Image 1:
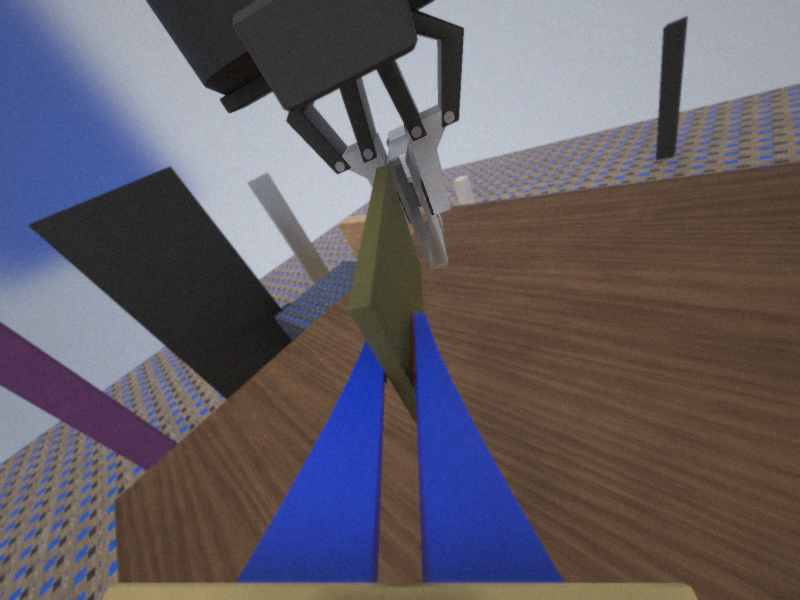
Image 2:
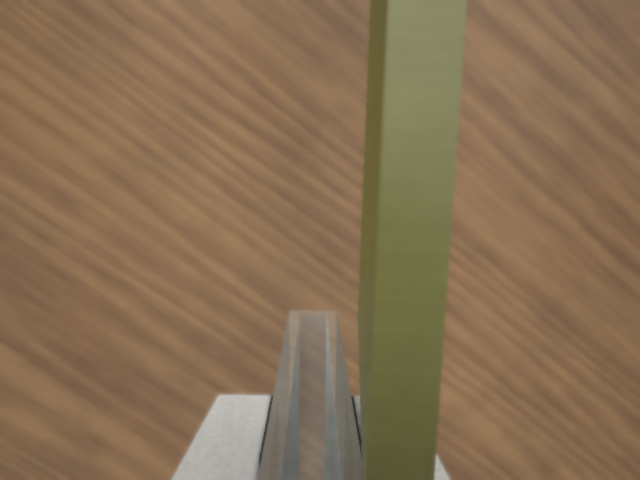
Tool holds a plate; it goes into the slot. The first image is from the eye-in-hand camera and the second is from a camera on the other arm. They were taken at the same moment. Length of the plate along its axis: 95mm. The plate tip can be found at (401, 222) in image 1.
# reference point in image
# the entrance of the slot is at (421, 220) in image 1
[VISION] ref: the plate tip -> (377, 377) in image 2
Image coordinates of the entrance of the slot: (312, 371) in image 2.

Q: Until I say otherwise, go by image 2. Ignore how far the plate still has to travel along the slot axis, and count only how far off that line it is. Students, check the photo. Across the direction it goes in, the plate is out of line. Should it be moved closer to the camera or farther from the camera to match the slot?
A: Farther
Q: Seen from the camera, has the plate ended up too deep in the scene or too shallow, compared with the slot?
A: Too shallow
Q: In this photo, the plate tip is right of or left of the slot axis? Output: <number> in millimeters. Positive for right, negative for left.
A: 10
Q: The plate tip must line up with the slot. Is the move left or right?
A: left
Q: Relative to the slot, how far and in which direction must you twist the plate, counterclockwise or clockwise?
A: Twist it 5° counterclockwise.
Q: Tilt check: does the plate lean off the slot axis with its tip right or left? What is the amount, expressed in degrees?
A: 1 degree left
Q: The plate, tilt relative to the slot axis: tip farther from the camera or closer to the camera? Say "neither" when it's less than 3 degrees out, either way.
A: neither
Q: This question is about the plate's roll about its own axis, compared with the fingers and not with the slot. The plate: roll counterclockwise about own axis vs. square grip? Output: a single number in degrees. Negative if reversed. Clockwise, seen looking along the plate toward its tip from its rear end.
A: 17
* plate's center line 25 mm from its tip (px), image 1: (400, 248)
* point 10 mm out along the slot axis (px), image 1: (422, 229)
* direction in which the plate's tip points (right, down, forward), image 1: [0.02, -0.68, 0.74]
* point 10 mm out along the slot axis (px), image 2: (313, 312)
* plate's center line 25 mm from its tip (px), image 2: (385, 219)
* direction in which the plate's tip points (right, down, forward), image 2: [-0.03, 0.99, 0.13]
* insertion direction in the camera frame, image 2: [-0.01, 0.99, 0.14]
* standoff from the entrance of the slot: 1 mm
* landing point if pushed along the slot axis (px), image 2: (377, 380)
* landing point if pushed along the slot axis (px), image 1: (401, 222)
